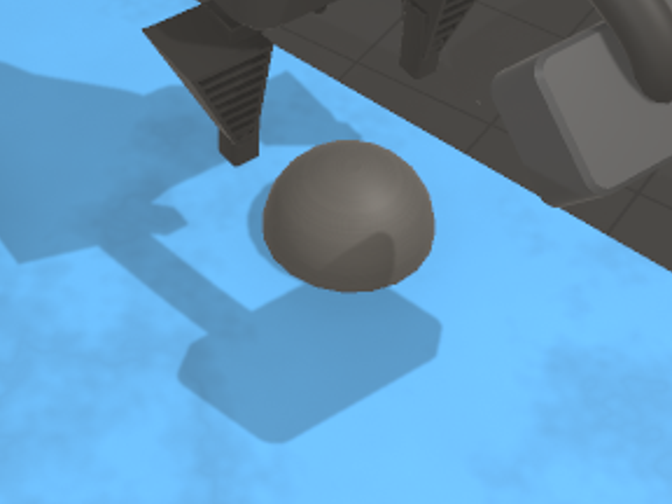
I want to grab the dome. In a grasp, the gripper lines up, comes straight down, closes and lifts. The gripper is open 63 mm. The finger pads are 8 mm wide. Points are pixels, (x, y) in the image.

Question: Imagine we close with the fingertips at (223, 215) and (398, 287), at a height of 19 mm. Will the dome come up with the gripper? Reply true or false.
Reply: false
